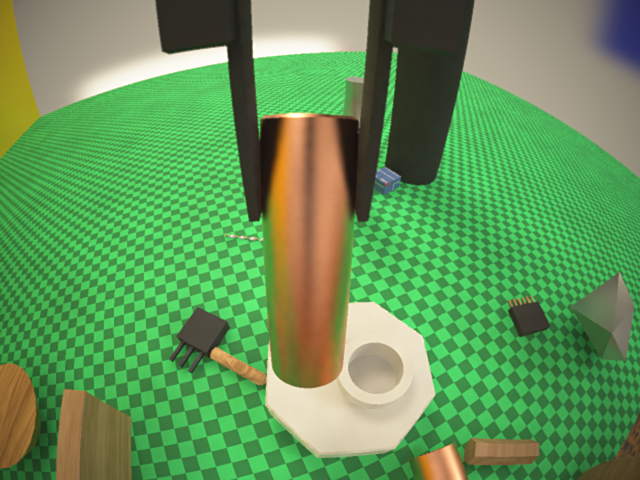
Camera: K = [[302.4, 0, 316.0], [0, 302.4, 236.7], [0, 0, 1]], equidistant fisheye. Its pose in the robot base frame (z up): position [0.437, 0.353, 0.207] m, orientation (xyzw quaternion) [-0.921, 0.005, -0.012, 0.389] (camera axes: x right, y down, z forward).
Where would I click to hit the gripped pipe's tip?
(307, 362)

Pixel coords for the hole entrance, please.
(376, 367)

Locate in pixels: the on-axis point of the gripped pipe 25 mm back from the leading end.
(307, 306)

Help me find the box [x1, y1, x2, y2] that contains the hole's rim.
[347, 342, 403, 393]

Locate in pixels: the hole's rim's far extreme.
(381, 343)

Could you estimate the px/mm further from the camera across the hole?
1.8

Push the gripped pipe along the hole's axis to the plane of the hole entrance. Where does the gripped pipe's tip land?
(307, 391)

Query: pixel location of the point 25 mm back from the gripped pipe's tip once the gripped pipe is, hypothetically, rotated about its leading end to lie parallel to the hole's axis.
(306, 330)

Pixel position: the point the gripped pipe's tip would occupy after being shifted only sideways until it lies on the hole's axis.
(393, 332)

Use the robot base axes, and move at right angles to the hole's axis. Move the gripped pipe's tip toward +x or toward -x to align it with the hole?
+x

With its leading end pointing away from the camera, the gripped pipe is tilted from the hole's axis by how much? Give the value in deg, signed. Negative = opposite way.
-23

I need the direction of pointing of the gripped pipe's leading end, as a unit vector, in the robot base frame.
[-0.01, -0.41, -0.91]

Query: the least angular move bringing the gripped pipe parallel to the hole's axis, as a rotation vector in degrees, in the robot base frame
[24, -1, 0]

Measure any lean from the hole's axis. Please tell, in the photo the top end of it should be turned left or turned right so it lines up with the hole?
right

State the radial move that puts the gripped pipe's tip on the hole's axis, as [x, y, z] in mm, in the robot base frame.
[34.1, 11.3, 0.0]

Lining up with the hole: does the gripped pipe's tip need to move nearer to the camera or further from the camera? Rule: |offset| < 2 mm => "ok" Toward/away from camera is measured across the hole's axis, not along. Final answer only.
Further
